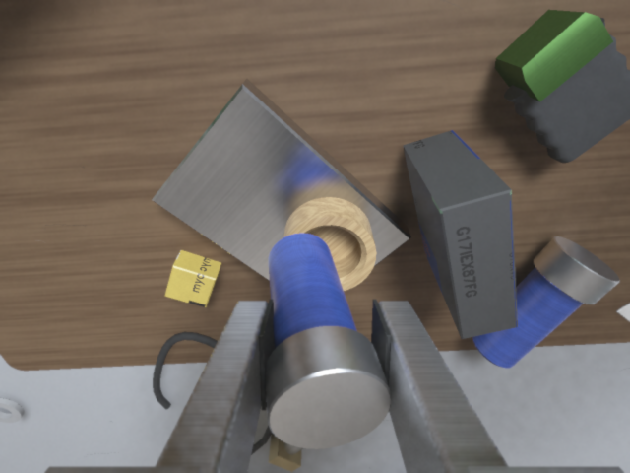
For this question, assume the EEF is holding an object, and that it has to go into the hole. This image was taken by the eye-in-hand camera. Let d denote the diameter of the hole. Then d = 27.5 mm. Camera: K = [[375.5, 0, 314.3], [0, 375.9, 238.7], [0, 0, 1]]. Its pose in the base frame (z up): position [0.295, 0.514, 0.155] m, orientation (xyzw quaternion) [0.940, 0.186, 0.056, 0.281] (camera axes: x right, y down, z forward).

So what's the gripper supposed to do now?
Swing the object's rear end 9° to the left, pivoting on its tip. Move the object 12 mm to the right and 3 mm further from the camera. Then push it straight in.
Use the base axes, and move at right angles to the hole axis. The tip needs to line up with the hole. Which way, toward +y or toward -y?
+y
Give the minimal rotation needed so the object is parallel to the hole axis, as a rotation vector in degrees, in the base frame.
[5, -7, 0]
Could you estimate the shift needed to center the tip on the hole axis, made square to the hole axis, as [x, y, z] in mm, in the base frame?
[12.2, 2.0, 0.0]
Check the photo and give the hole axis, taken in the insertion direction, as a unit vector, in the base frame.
[0.00, 0.00, -1.00]
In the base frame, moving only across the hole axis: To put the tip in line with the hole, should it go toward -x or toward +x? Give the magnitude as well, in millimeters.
12 mm +x
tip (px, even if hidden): (299, 257)
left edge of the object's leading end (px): (273, 259)
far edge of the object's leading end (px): (299, 278)
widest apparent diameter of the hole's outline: 66 px
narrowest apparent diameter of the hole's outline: 53 px
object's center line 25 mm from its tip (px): (307, 298)
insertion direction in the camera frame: [0.00, -0.55, 0.84]
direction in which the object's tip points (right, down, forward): [-0.15, -0.52, 0.84]
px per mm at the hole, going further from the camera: 2.0
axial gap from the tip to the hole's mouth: 4 mm
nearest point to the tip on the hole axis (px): (329, 263)
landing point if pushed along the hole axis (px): (299, 251)
